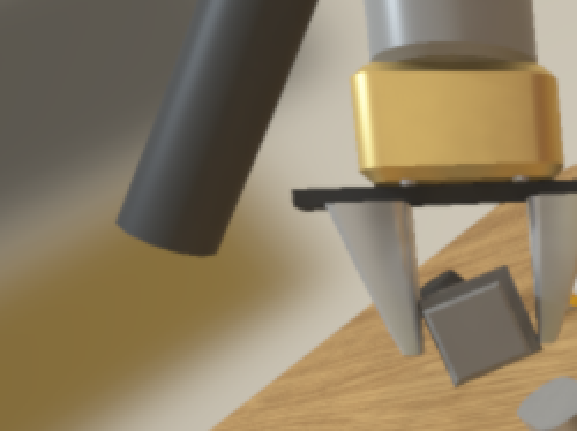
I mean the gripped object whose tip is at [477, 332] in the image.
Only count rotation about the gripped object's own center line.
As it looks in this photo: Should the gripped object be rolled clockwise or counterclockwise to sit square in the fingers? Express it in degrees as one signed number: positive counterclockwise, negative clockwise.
-18
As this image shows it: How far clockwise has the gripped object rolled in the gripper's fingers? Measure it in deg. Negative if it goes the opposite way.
-18
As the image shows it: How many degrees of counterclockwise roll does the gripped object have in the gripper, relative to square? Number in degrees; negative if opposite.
18
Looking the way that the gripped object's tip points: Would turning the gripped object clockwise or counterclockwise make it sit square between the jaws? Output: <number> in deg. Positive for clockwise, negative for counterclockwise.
-18
